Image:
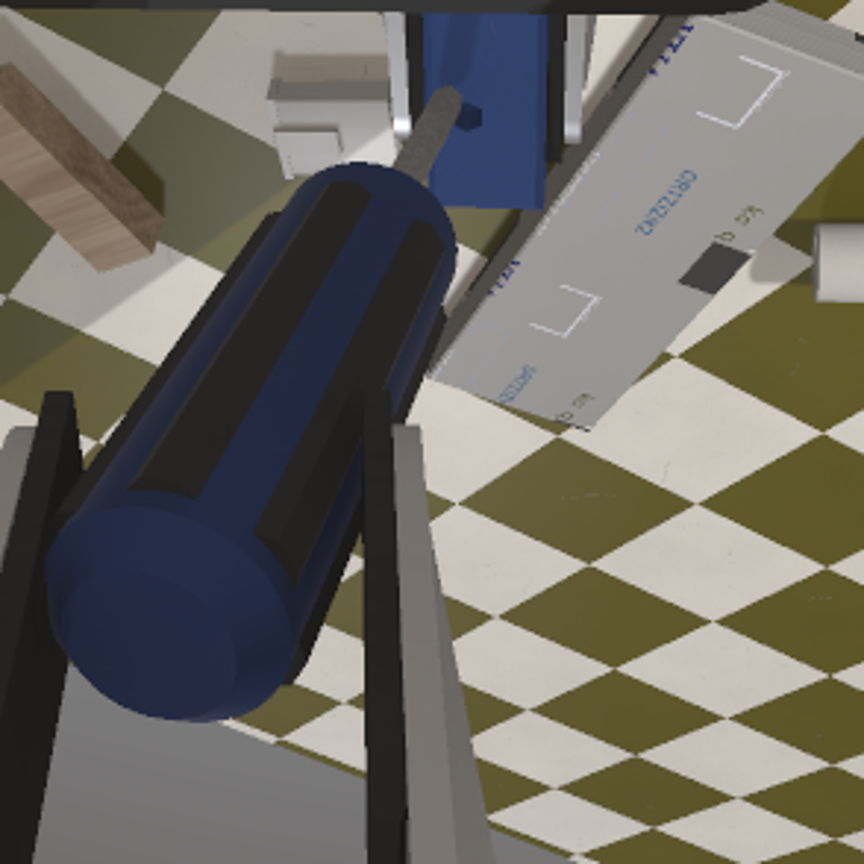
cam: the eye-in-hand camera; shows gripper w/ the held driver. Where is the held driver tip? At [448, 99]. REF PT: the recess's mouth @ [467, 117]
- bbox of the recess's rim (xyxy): [451, 102, 482, 131]
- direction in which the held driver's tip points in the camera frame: [0.27, -0.43, 0.86]
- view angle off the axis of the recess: 31°

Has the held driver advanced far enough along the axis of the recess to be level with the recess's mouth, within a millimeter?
yes
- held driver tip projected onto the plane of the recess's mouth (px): [448, 95]
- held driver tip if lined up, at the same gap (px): [466, 120]
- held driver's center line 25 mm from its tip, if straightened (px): [429, 210]

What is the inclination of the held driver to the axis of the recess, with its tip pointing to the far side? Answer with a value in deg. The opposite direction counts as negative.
8

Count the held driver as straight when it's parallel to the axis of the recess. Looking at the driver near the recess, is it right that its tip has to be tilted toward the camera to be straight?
Yes

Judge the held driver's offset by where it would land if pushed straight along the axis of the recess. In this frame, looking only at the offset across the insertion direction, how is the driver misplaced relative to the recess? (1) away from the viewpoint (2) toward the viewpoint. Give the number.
2

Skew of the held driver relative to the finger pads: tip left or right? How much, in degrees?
15° right

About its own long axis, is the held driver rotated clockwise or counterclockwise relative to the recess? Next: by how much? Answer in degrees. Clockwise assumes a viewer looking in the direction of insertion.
6° clockwise

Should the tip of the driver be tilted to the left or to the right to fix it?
The tip should be tilted to the left.

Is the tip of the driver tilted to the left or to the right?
The tip is tilted to the right.
